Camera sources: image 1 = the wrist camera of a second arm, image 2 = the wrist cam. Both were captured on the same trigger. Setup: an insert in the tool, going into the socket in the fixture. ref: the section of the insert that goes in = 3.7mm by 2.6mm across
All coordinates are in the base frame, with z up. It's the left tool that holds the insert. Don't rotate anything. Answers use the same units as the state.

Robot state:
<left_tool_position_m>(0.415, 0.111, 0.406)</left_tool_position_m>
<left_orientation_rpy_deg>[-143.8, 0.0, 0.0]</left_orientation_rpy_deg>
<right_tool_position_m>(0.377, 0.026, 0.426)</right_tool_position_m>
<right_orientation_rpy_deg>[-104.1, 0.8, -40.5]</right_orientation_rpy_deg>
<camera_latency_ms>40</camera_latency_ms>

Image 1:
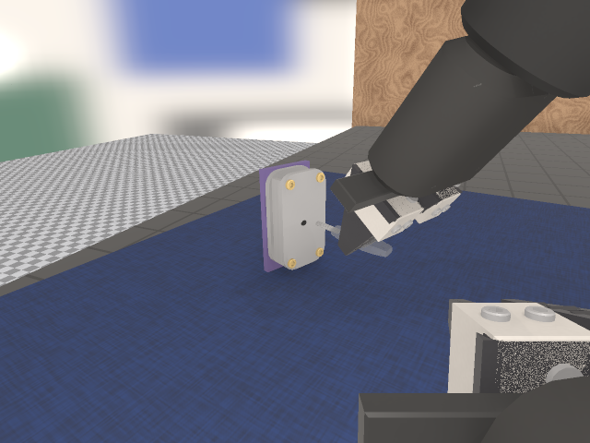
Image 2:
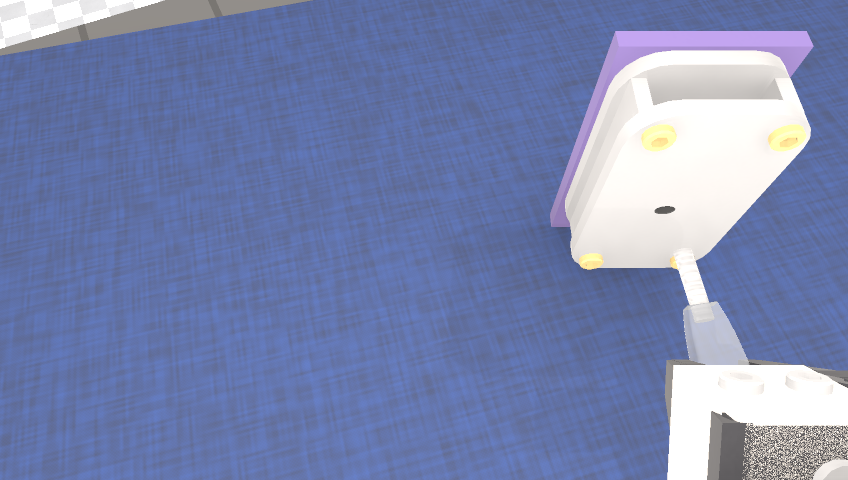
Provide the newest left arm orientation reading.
[-143.8, 0.0, 0.0]
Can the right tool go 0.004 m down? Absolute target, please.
(0.377, 0.026, 0.422)
